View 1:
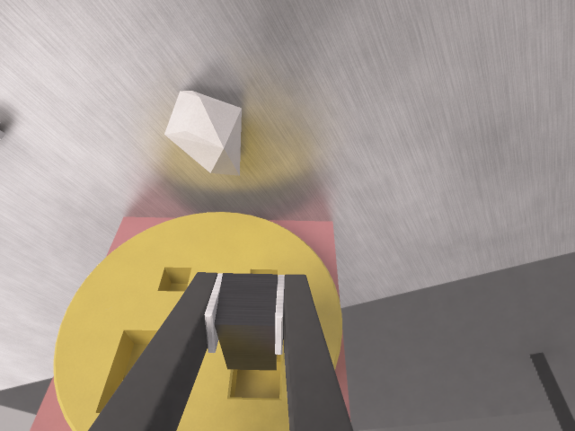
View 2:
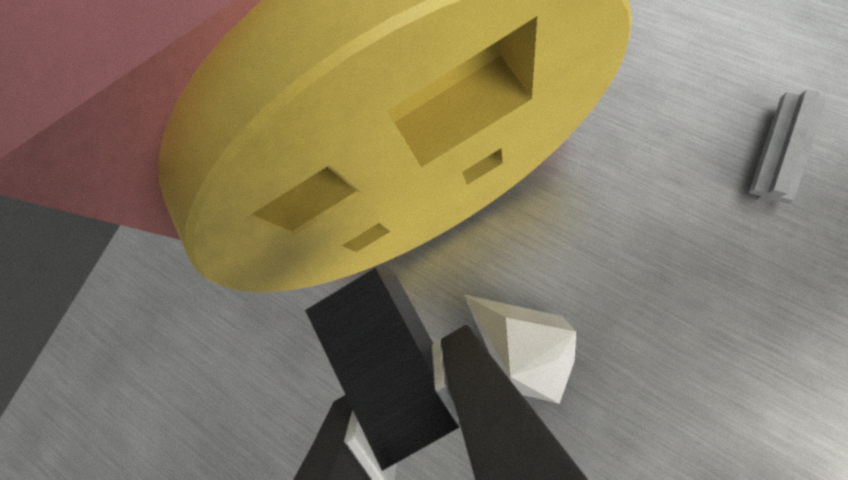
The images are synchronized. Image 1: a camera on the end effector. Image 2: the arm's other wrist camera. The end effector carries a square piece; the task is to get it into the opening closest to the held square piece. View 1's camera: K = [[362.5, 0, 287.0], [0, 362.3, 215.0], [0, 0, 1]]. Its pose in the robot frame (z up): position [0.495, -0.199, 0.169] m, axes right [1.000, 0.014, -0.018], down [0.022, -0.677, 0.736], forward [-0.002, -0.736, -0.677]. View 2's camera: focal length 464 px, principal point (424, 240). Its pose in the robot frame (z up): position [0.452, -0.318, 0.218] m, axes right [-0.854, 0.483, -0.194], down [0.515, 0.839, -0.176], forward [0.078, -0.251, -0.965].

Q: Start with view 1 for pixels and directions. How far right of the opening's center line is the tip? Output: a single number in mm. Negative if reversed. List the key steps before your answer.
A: Tip at (253, 345), opening at (256, 371)
Gap along the axis ≈ 25.7 mm
Pushed straight in, it lands at (257, 369)
Its miss has a component of 0.9 px right
Scale that way ≈ 2.21 px/mm
Offset = 0.9 / 2.21 = 0.4 mm
=> 0.4

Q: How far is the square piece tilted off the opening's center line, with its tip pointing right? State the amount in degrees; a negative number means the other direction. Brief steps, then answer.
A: Tip at (253, 345)
30 mm back along its center line: (249, 310)
If it were straight, that would be at (249, 310)
The difference has a component of 0.0 px right
At about 2.92 px/mm, that's 0.0 / 2.92 = 0.0 mm
Its tail end leans asin(0.0 / 30) = 0° that way
=> 0

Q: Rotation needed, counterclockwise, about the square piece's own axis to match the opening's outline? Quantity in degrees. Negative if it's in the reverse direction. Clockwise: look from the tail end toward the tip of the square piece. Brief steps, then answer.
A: Across its tip, its midline runs from (230, 345) to (277, 346)
Matched to the opening, that would run from (230, 345) to (277, 346)
So it's rolled about 0°
=> 0

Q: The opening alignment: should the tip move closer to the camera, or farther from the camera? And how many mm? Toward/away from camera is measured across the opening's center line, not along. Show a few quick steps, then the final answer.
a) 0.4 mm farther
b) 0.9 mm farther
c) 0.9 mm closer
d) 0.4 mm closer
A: View 1: tip at (253, 345), opening at (256, 371)
View 2: tip at (354, 291), opening at (308, 204)
Let g be the gap along the axis, d the offset away from view 1's camera, and s the offset to the right in view 1
s ≈ 0.4 mm
In view 1 it looks 9.6 mm out along the axis: 0.34 g + 0.94 d = 9.6
In view 2 it looks 23.8 mm out along the axis: 0.91 g + 0.37 d + 0.19 s = 23.8
Solving: g = 25.7 mm, d = 0.9 mm
=> c
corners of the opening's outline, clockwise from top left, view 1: (235, 347), (281, 348), (279, 397), (229, 396)
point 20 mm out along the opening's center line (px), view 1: (254, 354)
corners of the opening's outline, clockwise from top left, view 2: (250, 217), (327, 168), (358, 194), (293, 234)
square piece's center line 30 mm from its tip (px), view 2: (412, 404)
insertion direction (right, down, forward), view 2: [-0.48, -0.84, 0.25]
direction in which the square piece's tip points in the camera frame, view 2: [-0.48, -0.84, 0.25]
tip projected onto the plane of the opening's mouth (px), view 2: (310, 206)

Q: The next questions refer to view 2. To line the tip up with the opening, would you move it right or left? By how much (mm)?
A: left, 0.1 mm
